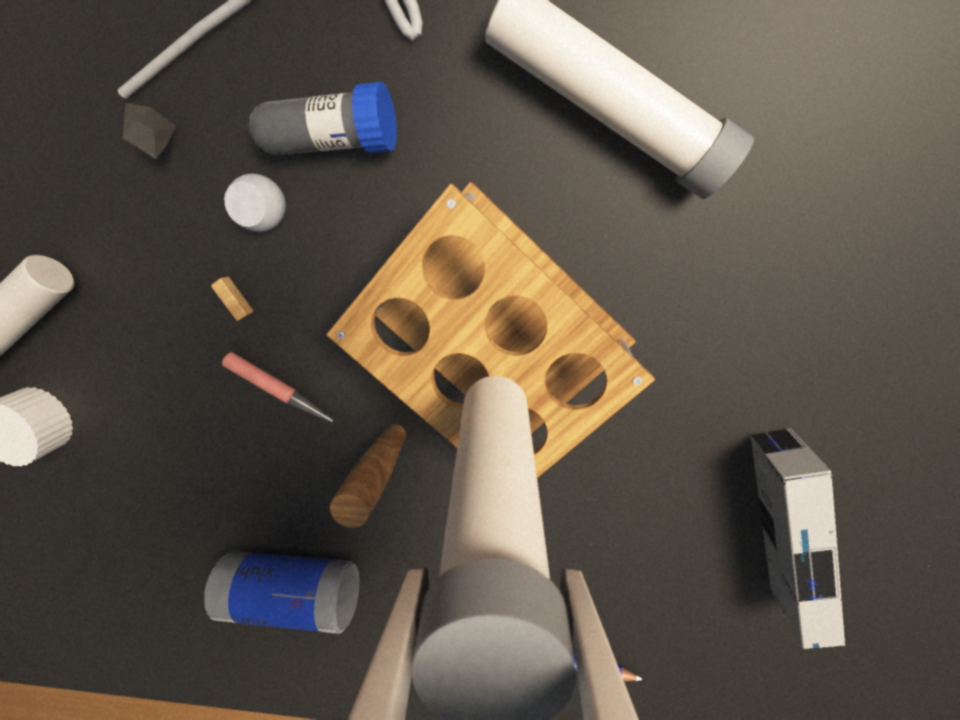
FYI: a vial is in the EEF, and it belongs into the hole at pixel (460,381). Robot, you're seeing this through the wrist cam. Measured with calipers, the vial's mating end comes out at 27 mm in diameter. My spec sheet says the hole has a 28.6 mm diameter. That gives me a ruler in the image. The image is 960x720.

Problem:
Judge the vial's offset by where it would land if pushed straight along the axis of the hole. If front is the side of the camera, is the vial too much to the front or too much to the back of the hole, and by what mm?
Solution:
Too much to the front, 6 mm.
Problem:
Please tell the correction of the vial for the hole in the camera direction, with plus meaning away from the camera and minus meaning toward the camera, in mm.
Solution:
+6 mm
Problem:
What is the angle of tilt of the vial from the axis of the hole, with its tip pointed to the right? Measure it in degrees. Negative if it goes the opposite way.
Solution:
-6
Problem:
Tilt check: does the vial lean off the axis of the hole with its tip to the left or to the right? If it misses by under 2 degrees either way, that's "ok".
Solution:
left
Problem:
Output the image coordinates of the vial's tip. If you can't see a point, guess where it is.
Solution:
[495, 404]
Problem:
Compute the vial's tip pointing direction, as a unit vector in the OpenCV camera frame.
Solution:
[0.04, -0.34, 0.94]
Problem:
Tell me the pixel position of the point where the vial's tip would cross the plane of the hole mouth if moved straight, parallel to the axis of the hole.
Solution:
[500, 383]
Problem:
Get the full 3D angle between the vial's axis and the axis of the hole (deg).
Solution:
6 degrees
